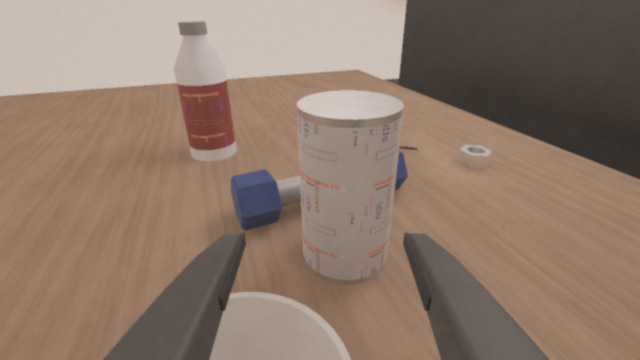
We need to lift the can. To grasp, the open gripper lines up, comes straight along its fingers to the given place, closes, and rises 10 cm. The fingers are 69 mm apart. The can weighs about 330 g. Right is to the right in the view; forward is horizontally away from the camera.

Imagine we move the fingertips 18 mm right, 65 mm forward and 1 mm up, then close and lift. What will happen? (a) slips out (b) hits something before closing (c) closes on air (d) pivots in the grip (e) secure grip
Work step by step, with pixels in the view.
Open fingertips: (296, 169) and (410, 169)
Their height above the table: 88 mm
Way in: clear.
The fingers overlap it by 8 mm from their tips.
They meet a corner or a slope.
That's too steep for friction to hold.
Answer: a

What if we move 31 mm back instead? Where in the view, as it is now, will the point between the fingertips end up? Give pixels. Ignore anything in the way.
(325, 292)

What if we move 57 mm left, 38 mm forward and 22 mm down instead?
(223, 227)

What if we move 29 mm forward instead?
(323, 202)

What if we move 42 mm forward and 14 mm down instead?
(323, 211)
